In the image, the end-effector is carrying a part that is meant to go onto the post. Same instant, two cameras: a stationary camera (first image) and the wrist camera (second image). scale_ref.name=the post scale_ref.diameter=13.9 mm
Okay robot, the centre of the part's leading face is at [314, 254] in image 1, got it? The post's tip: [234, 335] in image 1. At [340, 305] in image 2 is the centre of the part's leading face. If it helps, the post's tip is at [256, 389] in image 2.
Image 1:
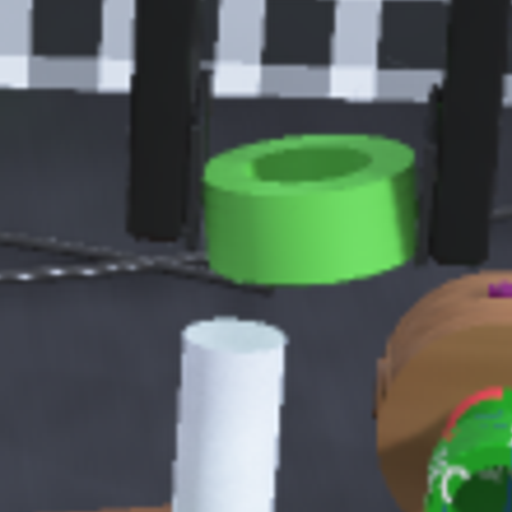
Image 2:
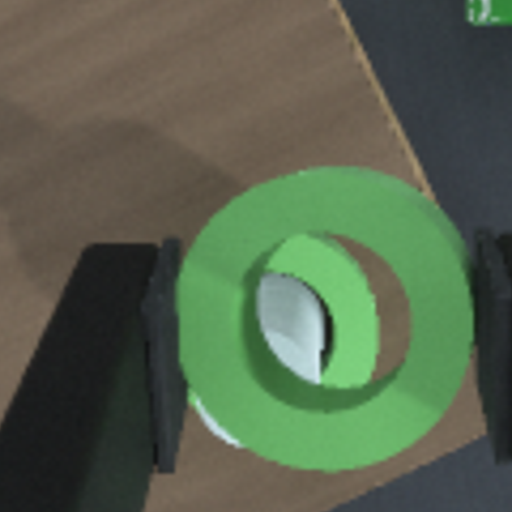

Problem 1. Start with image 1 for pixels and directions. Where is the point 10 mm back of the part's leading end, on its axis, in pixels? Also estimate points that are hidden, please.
[309, 183]
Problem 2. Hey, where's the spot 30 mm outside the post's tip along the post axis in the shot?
[249, 123]
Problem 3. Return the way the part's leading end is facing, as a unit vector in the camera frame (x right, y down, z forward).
[0.10, 0.91, 0.40]
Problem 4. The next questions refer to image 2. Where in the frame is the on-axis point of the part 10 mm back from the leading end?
[325, 319]
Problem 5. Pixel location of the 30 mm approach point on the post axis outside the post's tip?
[238, 456]
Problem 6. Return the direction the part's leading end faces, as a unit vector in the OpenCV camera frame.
[0.13, 0.02, 0.99]
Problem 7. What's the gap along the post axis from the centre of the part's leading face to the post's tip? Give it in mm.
9.1 mm
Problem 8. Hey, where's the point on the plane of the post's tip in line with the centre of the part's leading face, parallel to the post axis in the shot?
[340, 292]
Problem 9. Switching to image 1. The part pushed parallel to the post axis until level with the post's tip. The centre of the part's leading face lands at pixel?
[309, 317]
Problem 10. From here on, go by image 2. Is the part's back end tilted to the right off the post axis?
No
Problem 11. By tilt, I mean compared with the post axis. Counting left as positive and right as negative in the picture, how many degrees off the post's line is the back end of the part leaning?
9°
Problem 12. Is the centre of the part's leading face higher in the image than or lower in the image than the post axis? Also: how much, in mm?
11.0 mm higher
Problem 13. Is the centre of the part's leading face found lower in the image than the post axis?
No
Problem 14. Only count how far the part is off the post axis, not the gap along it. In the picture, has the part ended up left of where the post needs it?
No
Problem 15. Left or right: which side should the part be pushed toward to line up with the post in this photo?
left
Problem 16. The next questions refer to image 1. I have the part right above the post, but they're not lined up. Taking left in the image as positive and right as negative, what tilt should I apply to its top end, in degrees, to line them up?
-8°
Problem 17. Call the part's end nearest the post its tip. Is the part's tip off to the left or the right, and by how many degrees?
The right, 8°
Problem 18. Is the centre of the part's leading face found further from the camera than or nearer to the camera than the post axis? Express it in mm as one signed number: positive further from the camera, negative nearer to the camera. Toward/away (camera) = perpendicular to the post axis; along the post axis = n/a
10.3
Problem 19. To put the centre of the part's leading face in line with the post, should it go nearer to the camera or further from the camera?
Nearer
